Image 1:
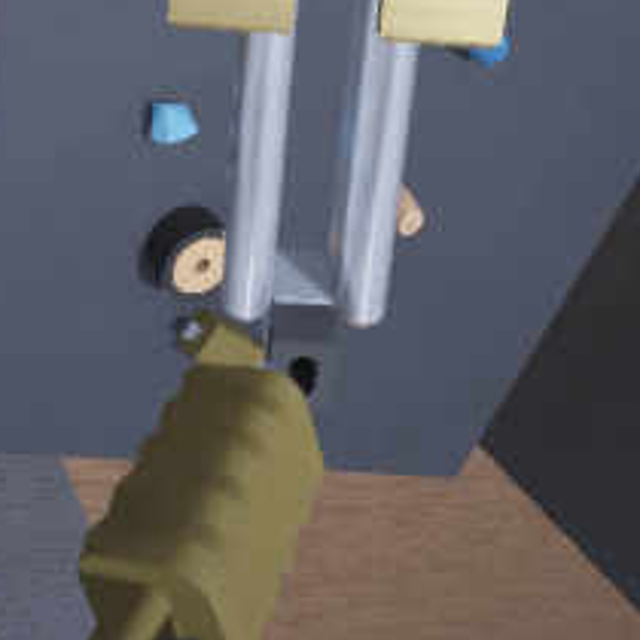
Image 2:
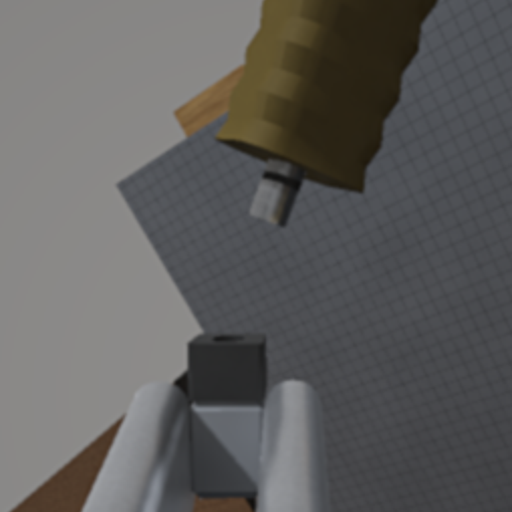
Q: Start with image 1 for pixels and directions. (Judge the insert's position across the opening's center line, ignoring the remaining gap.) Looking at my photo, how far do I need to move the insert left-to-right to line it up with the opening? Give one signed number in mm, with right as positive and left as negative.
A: +4.5 mm
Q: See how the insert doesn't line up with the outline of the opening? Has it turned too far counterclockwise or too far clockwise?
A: counterclockwise
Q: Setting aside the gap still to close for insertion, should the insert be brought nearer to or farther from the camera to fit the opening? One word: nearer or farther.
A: farther
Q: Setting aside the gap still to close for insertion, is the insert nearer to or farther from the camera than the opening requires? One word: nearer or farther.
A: nearer
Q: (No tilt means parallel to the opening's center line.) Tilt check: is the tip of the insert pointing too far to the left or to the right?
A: right
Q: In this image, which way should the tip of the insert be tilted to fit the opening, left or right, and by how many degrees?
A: Left, 21 degrees
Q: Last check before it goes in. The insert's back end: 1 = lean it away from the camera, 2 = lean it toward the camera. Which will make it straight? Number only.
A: 1
